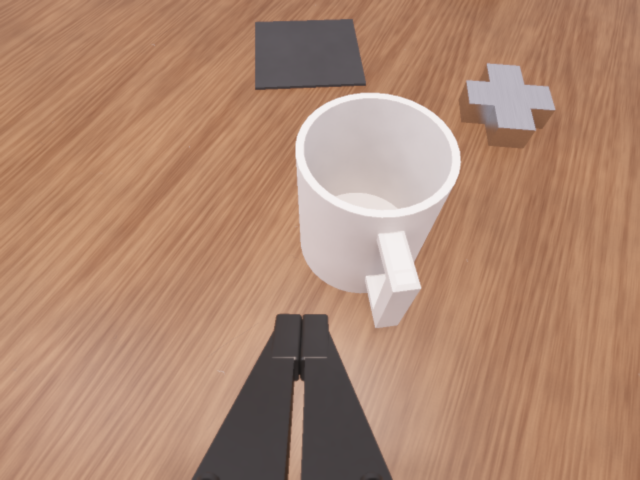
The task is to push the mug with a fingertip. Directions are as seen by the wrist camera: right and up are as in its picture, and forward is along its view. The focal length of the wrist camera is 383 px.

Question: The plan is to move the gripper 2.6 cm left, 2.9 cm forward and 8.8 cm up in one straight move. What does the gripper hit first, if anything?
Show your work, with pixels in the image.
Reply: Path of the gripper's tip: [302, 324] to [252, 132]
Height above the table: 6.3 cm to 8.1 cm
Nothing is in the way.
Answer: Nothing

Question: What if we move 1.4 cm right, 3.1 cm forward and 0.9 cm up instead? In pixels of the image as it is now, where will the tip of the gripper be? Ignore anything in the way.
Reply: [333, 291]

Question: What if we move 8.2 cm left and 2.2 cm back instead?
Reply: [71, 337]

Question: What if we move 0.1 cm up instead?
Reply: [302, 320]

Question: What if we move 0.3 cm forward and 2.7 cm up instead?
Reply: [302, 259]

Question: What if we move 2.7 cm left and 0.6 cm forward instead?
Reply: [239, 321]

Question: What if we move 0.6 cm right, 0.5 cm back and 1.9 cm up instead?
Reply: [315, 279]
